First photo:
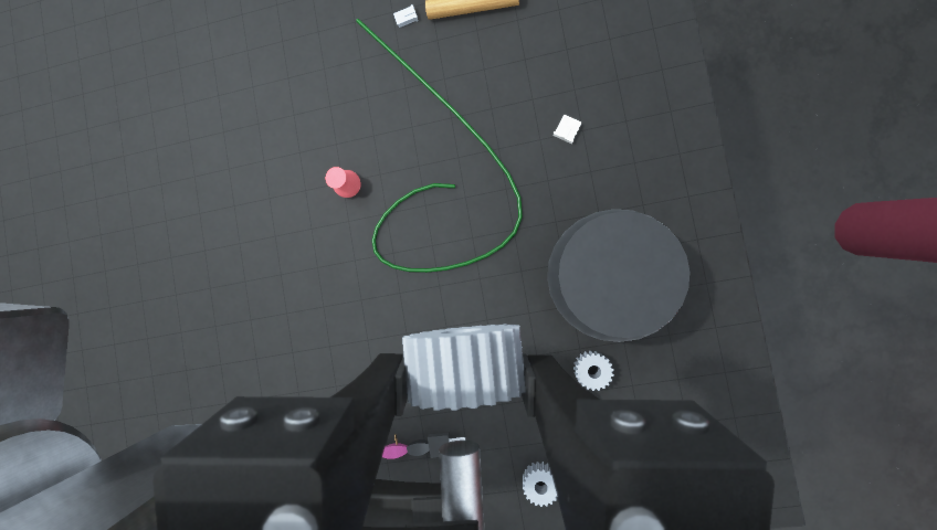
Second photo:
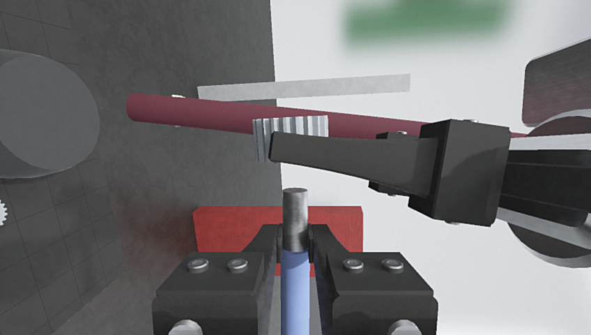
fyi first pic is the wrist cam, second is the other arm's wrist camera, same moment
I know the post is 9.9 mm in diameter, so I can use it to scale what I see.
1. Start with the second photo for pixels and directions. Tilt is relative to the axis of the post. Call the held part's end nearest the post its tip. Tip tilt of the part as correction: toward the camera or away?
As correction, the tip should be tilted 2° toward the camera.
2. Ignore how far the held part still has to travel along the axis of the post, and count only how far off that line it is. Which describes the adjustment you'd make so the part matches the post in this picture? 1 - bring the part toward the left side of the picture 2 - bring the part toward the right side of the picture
2
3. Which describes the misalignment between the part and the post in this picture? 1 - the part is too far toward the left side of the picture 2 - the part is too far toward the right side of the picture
1
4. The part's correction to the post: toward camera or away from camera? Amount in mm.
Toward camera, 2.7 mm.
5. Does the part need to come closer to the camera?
Yes.
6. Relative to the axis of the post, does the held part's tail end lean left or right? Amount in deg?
Left, 3 degrees
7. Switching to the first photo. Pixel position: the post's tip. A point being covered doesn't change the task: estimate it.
(459, 448)
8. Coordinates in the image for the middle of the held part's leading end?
(467, 394)
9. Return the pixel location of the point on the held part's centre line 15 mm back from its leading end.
(461, 332)
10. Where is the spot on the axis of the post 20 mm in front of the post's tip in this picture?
(454, 364)
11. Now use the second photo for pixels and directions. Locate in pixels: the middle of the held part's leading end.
(292, 157)
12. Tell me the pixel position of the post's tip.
(295, 190)
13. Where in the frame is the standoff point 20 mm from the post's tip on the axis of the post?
(295, 138)
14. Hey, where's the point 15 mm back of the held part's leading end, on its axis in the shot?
(289, 118)
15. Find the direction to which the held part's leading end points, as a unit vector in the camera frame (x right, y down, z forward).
[0.05, 0.98, 0.17]
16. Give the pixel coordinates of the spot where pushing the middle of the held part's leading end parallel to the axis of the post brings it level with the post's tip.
(292, 188)
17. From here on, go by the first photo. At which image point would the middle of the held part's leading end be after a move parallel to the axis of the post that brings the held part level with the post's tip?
(470, 445)
